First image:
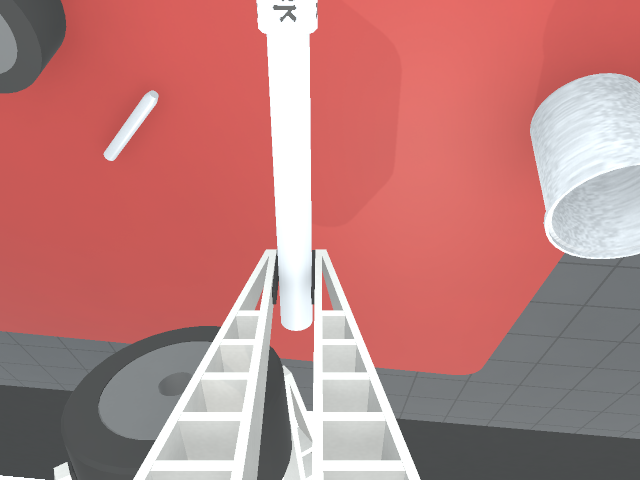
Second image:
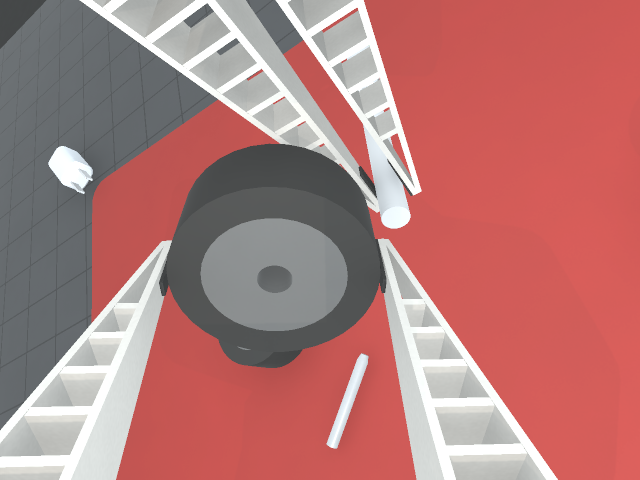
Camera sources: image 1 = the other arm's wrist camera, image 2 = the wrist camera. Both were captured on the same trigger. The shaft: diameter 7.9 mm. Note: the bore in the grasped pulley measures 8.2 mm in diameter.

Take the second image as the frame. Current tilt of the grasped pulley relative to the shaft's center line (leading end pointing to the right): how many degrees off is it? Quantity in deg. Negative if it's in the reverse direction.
-1
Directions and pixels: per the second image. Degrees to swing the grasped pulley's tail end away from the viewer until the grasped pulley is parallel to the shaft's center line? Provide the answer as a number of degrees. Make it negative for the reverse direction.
8
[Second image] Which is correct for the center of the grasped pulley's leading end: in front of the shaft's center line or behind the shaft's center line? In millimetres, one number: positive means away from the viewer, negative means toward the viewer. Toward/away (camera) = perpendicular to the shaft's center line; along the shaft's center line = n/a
-4.0
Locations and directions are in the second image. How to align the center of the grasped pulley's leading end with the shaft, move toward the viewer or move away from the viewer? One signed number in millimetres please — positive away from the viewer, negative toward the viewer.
4.0
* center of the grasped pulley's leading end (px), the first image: [176, 383]
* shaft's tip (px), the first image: [296, 320]
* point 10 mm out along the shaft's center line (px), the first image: [297, 350]
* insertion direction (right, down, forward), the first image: [0.00, -0.86, -0.51]
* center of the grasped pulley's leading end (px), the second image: [277, 227]
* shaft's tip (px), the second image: [395, 217]
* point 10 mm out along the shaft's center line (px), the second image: [401, 243]
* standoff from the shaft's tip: 3.8 mm
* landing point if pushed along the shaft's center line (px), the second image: [277, 218]
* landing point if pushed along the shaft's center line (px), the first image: [173, 371]
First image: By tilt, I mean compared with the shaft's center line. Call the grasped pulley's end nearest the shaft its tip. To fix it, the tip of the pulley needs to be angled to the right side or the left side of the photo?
It needs to be angled to the right side.
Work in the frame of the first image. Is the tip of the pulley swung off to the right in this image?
No.
